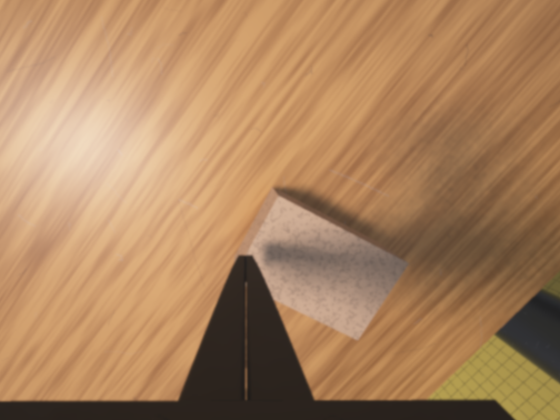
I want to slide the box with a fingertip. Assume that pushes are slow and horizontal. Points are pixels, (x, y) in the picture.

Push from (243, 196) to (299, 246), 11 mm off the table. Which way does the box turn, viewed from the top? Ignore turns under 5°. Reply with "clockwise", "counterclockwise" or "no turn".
no turn
